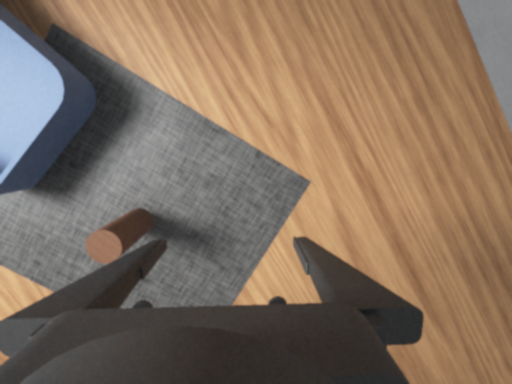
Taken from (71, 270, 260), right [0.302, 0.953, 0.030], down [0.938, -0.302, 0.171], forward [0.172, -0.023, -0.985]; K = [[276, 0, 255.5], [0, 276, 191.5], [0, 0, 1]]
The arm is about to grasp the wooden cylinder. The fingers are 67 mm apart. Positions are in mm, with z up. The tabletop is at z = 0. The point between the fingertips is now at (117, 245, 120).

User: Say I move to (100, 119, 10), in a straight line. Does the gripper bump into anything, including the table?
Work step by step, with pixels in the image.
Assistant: Path of the gripper's tip: (230, 242) to (101, 224)
Height above the table: 120 mm to 10 mm
After 79 mm, a finger hits the wooden cylinder at (104, 230).
Answer: Yes
